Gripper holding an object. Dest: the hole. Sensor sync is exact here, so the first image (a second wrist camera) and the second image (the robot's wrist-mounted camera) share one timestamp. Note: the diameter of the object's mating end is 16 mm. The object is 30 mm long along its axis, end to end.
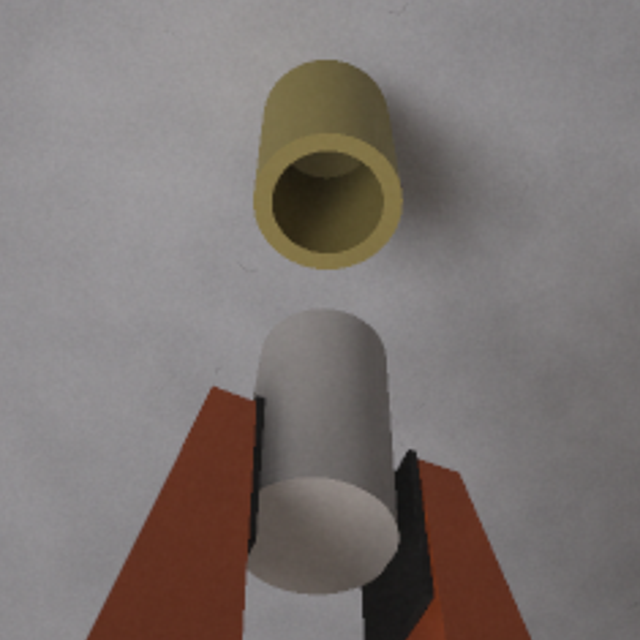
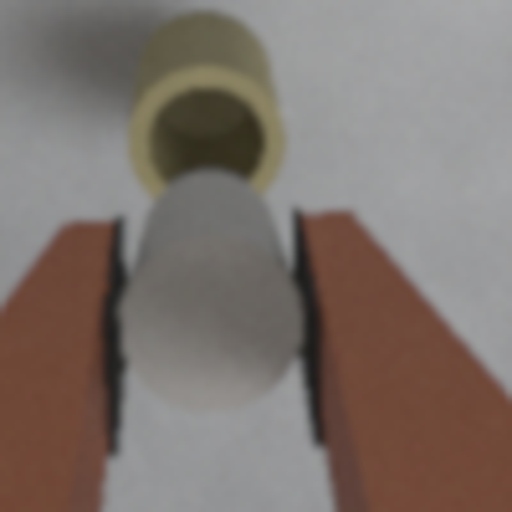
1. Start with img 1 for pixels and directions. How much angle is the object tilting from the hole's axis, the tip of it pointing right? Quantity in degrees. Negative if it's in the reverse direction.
2
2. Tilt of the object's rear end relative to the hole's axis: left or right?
Left
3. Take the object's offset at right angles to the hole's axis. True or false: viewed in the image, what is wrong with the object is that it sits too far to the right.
False
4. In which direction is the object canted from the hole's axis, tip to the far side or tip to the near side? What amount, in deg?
Near side, 6°
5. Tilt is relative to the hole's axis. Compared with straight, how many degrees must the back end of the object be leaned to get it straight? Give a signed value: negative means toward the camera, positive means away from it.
-6°
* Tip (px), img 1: (323, 360)
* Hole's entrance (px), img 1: (327, 203)
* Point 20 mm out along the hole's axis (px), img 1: (329, 262)
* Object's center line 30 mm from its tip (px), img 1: (314, 536)
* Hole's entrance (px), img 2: (206, 143)
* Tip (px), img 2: (209, 236)
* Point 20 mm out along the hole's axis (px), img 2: (208, 190)
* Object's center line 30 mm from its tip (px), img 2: (211, 323)
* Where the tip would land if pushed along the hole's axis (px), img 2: (205, 127)
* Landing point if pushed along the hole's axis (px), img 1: (322, 216)
